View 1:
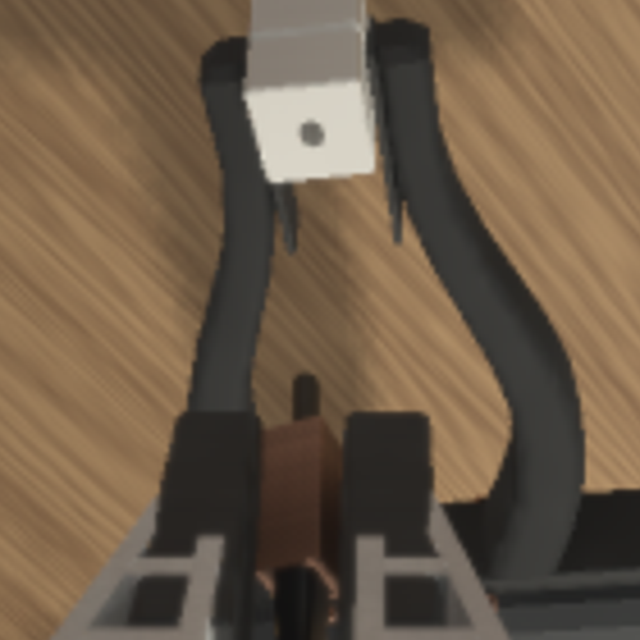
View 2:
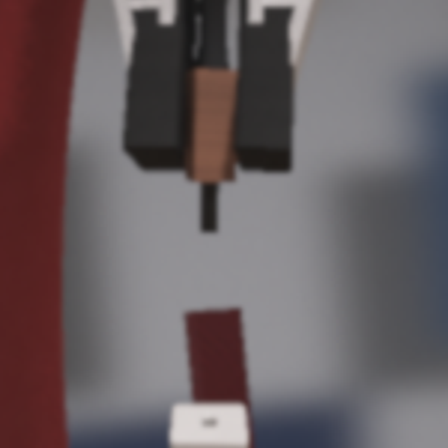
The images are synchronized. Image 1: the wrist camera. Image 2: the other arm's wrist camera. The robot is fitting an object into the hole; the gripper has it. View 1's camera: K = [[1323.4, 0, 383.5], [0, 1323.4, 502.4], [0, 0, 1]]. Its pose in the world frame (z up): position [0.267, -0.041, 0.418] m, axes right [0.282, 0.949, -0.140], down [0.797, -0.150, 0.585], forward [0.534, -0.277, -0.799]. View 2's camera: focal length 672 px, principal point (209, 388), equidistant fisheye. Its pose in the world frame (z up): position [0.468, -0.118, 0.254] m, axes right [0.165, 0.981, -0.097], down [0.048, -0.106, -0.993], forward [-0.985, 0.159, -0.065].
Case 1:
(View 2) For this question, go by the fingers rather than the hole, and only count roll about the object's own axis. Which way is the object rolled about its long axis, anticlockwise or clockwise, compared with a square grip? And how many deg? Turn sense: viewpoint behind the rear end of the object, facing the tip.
Can't tell exactly from this view: probably between 3° anticlockwise and 50° anticlockwise. A closer look or another angle would help.
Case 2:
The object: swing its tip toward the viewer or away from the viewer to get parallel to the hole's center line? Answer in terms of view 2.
away
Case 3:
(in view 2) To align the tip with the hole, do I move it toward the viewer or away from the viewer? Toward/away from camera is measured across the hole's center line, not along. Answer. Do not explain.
away
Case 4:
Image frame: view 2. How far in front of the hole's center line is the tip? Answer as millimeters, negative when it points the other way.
3.0
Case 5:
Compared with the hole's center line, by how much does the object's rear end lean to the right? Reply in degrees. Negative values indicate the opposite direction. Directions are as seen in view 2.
1
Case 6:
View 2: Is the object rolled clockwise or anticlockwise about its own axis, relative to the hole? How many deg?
Can't tell exactly from this view: probably between 7° clockwise and 39° anticlockwise. A closer look or another angle would help.
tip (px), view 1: (307, 382)
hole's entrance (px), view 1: (311, 134)
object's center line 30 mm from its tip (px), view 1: (302, 580)
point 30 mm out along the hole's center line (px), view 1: (305, 293)
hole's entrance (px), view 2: (209, 422)
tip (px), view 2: (208, 231)
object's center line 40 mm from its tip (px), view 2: (212, 21)
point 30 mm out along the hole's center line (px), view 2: (209, 289)
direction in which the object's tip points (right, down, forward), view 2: [-0.02, 0.92, 0.38]
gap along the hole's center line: 42.5 mm
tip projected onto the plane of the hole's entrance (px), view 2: (208, 429)
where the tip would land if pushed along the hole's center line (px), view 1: (315, 150)
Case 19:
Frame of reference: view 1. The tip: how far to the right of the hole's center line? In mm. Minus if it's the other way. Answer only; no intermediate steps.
0.6
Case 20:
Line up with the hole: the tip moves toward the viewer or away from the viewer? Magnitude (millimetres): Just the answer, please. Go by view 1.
toward, 3.0 mm
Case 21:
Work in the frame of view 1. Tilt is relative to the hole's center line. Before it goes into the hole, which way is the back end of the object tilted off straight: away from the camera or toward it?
The back end is tilted 3° toward the camera.
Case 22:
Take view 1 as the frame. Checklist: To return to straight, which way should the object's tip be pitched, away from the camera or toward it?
The tip should be pitched 3° toward the camera.
